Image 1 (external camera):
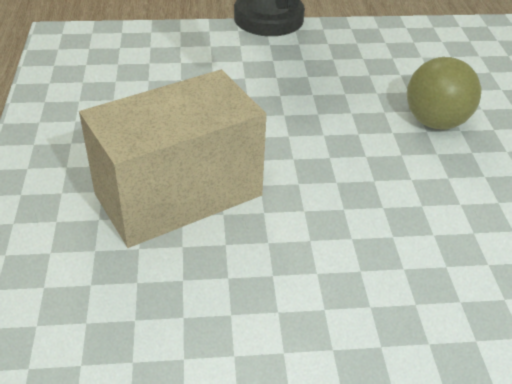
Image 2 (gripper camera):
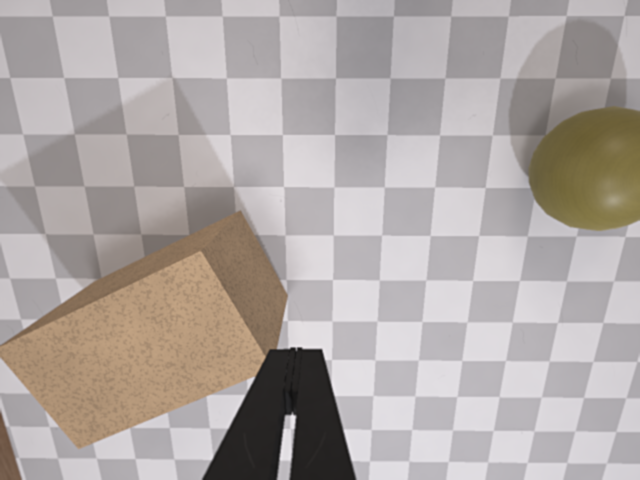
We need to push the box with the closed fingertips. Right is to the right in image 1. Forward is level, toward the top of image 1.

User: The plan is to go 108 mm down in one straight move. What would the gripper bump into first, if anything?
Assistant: Nothing
